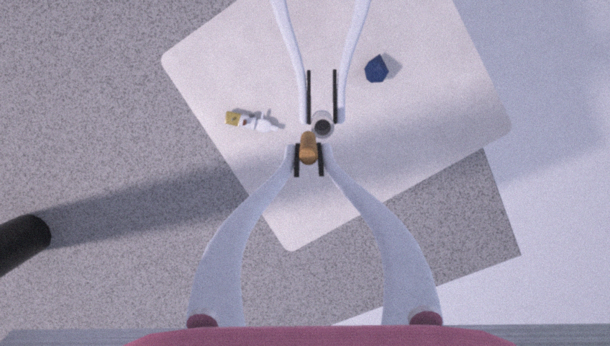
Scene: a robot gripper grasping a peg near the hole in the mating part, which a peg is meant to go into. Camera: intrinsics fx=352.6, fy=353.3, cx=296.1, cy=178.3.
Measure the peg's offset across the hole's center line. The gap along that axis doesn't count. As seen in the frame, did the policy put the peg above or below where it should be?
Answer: Below
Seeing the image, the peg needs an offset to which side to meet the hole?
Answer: The right
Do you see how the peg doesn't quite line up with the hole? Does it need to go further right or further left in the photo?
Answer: It needs to go further right.
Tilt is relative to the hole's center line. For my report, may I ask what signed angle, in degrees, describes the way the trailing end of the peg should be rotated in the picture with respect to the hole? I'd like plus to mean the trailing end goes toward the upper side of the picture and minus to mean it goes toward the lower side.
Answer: -2°
